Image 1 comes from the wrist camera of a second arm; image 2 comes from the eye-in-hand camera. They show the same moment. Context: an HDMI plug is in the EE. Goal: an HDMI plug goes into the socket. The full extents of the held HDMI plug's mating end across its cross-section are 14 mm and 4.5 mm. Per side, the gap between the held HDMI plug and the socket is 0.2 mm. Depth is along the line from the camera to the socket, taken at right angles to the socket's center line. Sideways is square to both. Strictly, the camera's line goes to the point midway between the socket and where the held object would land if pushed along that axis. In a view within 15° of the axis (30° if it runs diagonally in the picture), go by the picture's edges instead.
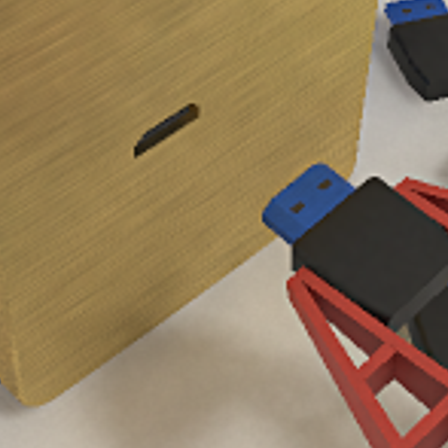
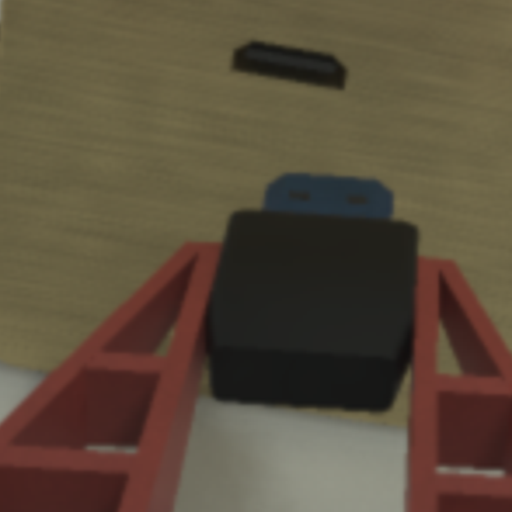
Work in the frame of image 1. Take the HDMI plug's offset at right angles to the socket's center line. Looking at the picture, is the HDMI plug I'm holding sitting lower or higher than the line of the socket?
higher

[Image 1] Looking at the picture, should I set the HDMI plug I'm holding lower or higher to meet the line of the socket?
lower

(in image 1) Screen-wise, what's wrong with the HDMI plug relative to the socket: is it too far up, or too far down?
It's too far up on the screen.

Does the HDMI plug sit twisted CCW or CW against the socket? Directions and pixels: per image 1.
It sits twisted 6.8° CCW.

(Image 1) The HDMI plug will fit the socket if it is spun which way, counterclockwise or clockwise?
clockwise

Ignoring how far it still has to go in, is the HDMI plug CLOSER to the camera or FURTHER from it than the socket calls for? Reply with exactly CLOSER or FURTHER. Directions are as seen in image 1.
FURTHER

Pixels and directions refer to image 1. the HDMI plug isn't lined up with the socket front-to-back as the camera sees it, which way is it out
back, away from the camera

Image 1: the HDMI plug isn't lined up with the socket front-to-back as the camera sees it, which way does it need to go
forward, toward the camera
